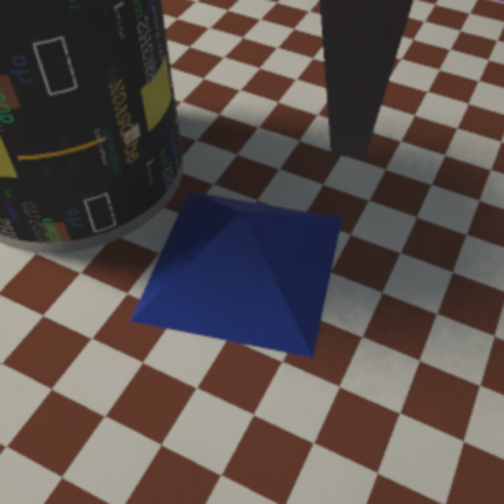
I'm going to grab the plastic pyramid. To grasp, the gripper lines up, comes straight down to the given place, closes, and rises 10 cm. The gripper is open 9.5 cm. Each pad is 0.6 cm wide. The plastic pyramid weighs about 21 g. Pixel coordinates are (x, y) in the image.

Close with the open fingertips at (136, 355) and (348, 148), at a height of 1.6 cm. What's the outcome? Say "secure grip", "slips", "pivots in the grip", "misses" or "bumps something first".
slips
